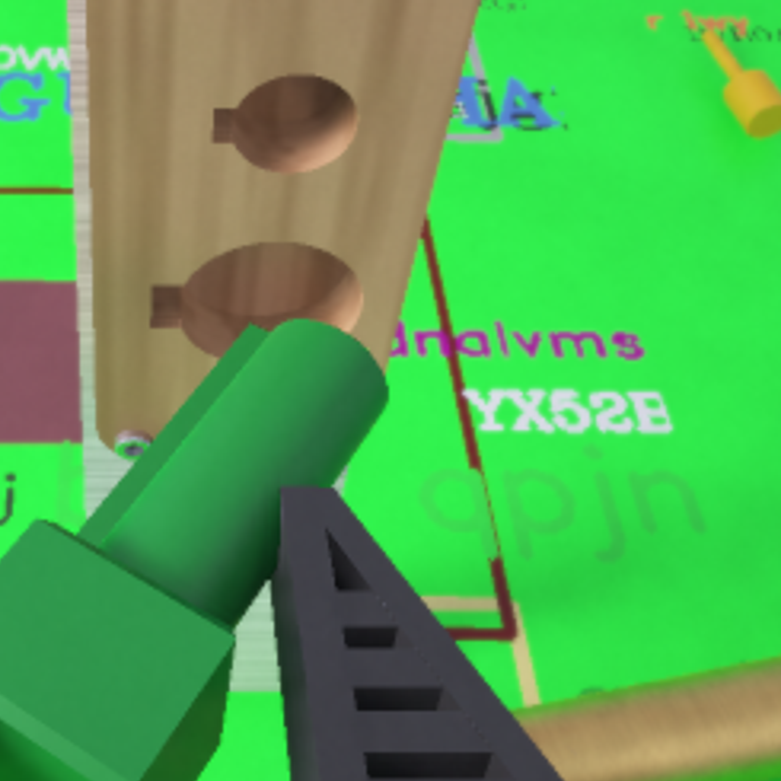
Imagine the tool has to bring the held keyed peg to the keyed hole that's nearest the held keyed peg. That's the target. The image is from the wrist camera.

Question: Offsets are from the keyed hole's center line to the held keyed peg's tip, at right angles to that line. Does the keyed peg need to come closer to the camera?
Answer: No.

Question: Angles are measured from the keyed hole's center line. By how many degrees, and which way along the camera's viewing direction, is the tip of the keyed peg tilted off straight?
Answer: 9° away from the camera

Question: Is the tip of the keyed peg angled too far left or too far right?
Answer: Too far right
